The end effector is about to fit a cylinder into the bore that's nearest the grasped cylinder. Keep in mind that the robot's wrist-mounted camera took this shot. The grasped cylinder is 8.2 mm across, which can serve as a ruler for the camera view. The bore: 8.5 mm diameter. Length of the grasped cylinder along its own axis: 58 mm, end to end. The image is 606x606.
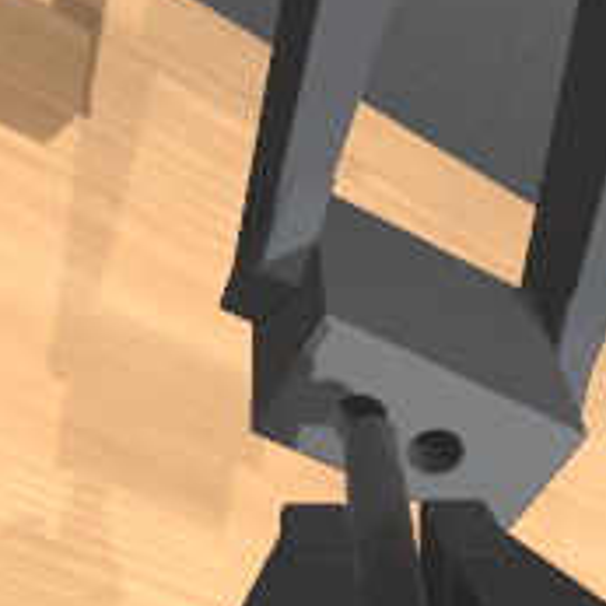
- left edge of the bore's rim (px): [329, 423]
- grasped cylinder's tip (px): [371, 440]
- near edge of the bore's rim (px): [354, 396]
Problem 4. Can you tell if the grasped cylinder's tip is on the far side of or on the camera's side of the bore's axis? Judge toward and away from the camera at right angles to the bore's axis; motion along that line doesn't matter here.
camera's side
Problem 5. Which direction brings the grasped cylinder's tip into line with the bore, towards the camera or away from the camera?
away
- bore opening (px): [357, 420]
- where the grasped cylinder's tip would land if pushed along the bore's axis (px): [365, 398]
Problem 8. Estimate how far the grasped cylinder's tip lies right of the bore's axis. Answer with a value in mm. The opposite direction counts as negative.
+2
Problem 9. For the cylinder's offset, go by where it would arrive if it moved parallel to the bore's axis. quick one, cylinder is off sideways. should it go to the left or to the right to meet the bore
to the left
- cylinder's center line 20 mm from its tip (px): [380, 527]
